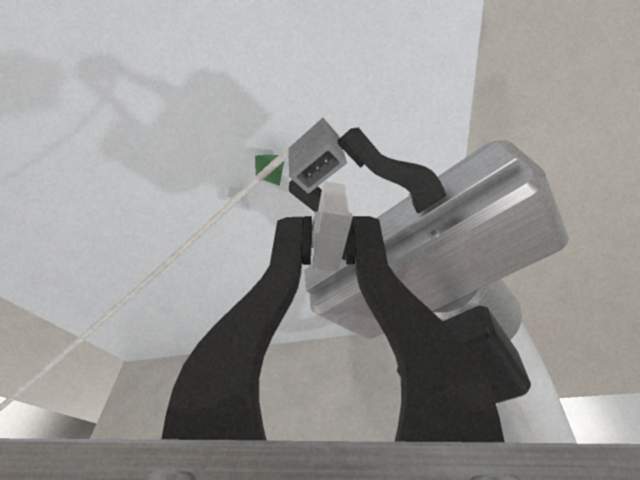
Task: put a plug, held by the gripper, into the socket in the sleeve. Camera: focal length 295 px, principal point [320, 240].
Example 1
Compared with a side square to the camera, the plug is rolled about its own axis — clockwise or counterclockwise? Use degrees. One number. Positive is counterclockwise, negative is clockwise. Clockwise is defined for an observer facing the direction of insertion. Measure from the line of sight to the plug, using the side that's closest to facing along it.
-12

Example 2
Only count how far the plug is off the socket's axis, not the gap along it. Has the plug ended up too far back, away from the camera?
No

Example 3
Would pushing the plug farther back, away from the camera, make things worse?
No

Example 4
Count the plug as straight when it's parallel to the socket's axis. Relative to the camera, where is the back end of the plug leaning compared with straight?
Toward the camera

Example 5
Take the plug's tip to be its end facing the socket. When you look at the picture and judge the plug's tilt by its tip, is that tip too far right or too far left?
The tip is too far right.

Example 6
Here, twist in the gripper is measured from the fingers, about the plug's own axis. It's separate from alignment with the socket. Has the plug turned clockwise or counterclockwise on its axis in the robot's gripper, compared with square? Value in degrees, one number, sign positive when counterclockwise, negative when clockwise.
-11

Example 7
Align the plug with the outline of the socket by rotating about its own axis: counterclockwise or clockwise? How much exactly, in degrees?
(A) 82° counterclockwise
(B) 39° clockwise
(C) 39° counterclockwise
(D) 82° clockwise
B

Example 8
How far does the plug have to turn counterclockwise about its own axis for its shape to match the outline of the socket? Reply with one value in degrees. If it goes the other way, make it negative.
-39

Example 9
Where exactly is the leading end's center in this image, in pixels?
[329, 205]

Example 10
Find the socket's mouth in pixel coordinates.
[317, 170]

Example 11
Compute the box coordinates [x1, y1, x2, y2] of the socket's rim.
[295, 149, 340, 188]

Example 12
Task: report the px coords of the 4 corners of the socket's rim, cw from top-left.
[295, 176], [328, 149], [340, 163], [308, 188]

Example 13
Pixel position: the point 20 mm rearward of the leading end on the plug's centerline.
[330, 240]

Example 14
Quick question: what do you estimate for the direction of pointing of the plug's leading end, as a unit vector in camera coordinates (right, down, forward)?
[0.02, -0.55, 0.84]

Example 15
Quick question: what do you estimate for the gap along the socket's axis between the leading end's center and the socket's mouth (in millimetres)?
25 mm

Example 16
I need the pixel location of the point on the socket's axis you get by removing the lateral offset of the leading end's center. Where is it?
[324, 210]

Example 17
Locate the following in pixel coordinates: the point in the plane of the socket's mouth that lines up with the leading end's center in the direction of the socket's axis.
[322, 165]

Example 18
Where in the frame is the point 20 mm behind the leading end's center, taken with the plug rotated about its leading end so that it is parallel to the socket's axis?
[338, 251]
